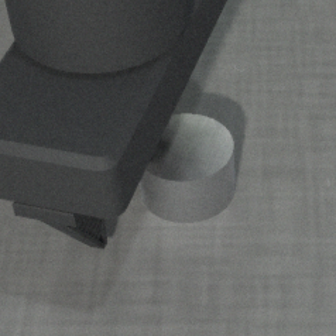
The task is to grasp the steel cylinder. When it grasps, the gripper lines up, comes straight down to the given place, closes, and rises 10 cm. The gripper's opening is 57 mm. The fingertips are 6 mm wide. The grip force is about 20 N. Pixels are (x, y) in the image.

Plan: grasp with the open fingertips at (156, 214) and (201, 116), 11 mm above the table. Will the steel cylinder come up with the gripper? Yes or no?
Yes
